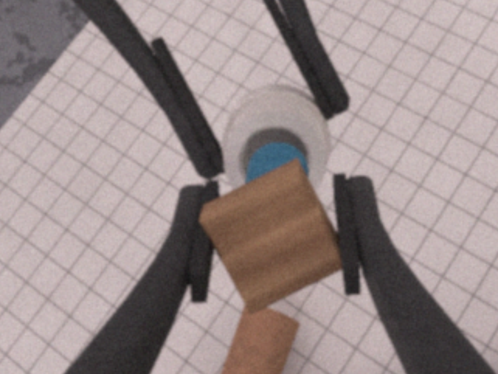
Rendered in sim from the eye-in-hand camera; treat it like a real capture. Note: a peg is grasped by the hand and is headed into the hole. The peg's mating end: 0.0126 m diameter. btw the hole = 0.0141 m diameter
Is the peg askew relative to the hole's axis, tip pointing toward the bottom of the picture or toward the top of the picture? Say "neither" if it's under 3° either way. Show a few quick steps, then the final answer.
Tip at (278, 170)
30 mm back along its center line: (275, 216)
If it were straight, that would be at (275, 216)
The difference has a component of 0.2 px toward the top of the picture
At about 5.54 px/mm, that's 0.2 / 5.54 = 0.0 mm
Its back end leans asin(0.0 / 30) = 0° that way
Answer: neither
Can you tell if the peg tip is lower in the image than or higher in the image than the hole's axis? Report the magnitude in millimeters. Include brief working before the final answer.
Tip at (278, 170), hole at (275, 161)
Gap along the axis ≈ 6.2 mm
Pushed straight in, it lands at (278, 163)
Its miss has a component of 1.6 px toward the bottom of the picture
Scale that way ≈ 4.61 px/mm
Offset = 1.6 / 4.61 = 0.3 mm
Answer: lower, 0.3 mm
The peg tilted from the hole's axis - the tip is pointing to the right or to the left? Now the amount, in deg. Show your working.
Tip at (278, 170)
30 mm back along its center line: (275, 216)
If it were straight, that would be at (275, 216)
The difference has a component of 0.3 px to the left
At about 5.71 px/mm, that's 0.3 / 5.71 = 0.1 mm
Its back end leans asin(0.1 / 30) = 0° that way
Answer: 0°
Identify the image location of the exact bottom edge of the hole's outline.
(275, 193)
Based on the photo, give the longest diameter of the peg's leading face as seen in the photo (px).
49 px
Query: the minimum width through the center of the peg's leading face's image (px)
47 px
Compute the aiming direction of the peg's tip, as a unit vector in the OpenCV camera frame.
[0.01, -0.12, 0.99]
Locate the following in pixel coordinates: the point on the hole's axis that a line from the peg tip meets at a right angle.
(274, 169)
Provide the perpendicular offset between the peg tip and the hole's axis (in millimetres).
0.8 mm
